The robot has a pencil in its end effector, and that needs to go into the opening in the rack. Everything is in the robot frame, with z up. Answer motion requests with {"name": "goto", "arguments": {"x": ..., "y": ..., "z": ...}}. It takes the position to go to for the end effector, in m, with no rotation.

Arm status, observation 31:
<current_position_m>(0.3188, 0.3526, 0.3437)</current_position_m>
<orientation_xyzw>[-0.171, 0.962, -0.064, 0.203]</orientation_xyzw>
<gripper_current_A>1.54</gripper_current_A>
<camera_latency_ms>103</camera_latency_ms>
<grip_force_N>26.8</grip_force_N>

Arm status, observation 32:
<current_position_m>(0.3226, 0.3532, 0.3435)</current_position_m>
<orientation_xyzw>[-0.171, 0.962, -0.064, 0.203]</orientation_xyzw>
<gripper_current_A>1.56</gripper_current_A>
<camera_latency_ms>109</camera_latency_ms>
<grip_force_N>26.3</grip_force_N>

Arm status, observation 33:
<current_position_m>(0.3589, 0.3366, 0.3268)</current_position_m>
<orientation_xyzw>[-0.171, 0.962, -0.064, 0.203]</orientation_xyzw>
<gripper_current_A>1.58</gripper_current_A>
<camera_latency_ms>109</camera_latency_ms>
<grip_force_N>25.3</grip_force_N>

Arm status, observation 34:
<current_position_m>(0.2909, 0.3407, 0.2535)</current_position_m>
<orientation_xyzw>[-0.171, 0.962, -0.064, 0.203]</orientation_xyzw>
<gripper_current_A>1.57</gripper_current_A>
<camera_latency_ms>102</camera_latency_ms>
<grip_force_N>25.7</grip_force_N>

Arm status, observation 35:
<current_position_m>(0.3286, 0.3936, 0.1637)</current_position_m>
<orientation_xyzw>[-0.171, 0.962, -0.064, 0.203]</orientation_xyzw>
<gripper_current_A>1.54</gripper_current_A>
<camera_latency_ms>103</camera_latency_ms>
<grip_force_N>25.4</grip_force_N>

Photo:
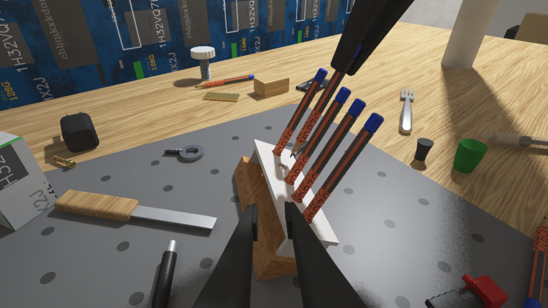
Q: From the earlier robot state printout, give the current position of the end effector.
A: (0.3286, 0.3936, 0.1637)
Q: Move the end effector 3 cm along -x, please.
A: {"name": "goto", "arguments": {"x": 0.2986, "y": 0.3936, "z": 0.1637}}
